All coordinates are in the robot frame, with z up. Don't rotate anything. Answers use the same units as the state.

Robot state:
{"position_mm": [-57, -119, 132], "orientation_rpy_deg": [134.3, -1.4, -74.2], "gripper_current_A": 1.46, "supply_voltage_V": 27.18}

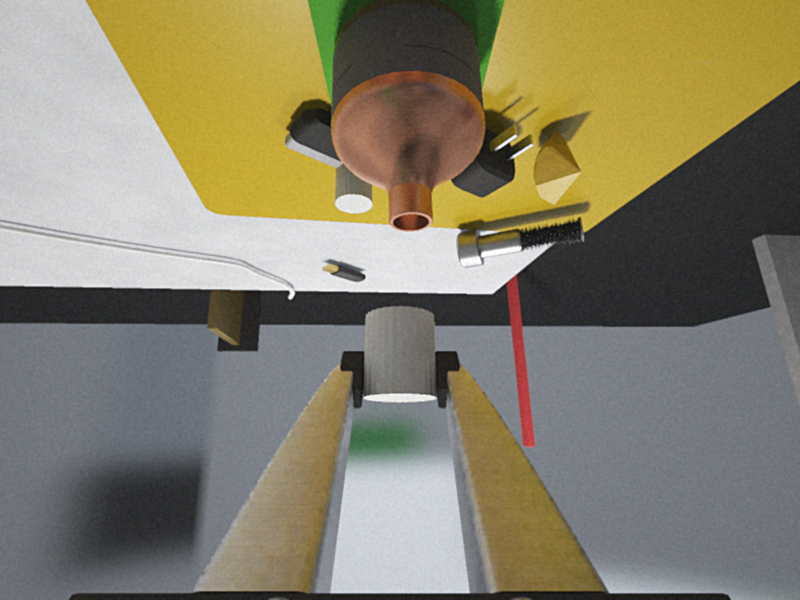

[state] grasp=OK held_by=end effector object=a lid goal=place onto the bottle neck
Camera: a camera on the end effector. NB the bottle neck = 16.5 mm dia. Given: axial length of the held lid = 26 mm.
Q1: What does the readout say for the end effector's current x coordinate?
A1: -57 mm

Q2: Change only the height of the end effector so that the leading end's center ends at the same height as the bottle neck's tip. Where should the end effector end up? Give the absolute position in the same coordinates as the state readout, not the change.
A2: [-57, -119, 95]
